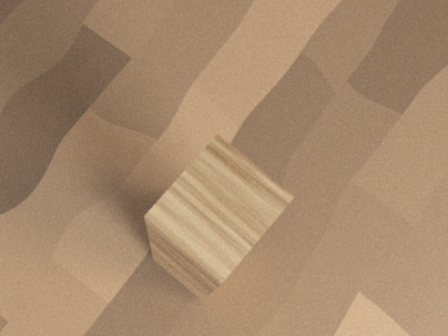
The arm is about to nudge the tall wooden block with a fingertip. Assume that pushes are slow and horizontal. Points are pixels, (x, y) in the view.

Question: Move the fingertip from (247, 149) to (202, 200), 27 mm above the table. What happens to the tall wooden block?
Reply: It slides, and turns counterclockwise by about 25° (seen from above).
